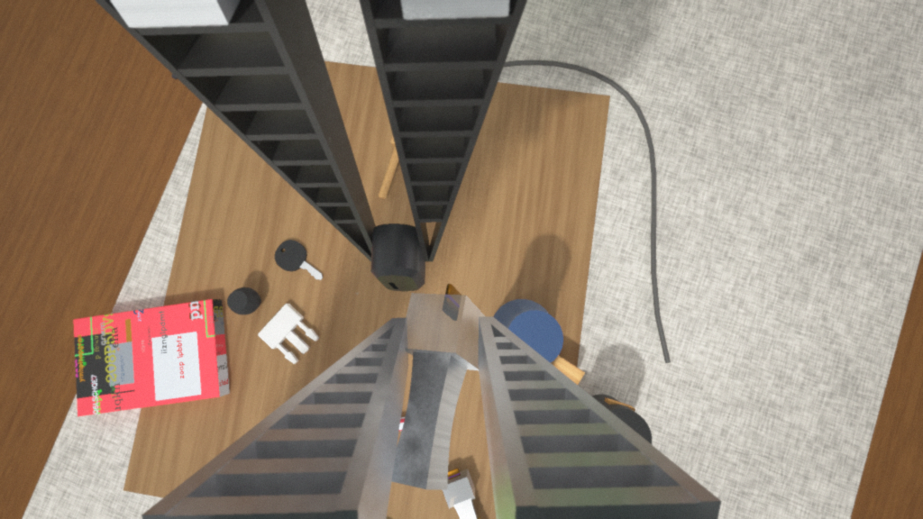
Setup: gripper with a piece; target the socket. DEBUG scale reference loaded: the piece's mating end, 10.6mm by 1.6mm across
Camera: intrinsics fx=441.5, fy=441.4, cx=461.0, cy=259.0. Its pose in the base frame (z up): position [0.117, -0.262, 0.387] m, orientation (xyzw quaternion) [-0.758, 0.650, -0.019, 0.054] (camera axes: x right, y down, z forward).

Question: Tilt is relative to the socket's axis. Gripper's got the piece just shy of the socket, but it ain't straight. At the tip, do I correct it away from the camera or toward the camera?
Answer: Toward
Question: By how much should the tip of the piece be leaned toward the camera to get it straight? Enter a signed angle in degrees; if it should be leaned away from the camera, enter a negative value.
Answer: 7.6°
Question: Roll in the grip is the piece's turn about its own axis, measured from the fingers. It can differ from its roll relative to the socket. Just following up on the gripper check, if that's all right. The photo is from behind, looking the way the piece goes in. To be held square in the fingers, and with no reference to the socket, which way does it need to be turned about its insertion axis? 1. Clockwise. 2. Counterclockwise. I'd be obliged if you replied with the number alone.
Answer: 1
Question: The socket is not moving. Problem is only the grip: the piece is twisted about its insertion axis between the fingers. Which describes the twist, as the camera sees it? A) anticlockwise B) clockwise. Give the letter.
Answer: A
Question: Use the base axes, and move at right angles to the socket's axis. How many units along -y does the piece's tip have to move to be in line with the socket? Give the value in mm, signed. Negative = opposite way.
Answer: -20.5
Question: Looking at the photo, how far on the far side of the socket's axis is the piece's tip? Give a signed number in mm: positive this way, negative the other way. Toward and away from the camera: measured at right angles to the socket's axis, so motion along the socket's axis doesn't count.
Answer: -4.8
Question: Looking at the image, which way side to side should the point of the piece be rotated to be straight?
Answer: Left
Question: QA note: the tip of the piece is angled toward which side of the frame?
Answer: Right
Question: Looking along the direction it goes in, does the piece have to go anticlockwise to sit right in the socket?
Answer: No
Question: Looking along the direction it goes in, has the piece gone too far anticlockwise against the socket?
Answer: Yes
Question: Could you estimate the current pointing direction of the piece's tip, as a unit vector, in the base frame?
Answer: [0.95, -0.01, -0.31]
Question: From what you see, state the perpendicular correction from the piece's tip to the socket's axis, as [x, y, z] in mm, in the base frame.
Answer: [-3.6, 20.5, -2.1]
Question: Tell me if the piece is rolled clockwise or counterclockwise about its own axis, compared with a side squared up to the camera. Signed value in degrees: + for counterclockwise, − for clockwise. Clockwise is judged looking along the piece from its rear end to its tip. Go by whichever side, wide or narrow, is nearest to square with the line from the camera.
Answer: 25.0
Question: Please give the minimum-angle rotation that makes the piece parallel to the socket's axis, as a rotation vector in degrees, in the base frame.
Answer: [3, -8, 9]
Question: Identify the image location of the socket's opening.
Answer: [393, 285]
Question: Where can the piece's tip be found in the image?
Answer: [454, 289]
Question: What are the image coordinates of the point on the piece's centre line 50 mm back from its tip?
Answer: [423, 452]
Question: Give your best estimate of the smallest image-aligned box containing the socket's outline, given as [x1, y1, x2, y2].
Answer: [387, 282, 399, 289]
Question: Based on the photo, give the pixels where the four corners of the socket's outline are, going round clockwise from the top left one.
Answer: [387, 282], [393, 282], [399, 289], [393, 289]
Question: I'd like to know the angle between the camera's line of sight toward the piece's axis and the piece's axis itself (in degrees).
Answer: 70.4 degrees
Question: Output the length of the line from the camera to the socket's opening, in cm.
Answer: 15.1 cm
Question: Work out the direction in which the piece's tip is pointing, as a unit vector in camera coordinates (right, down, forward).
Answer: [0.17, -0.90, 0.40]
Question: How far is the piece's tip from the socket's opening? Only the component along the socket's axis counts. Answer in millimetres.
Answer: 1.7 mm
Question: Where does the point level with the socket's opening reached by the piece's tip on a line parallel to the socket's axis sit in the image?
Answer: [454, 284]
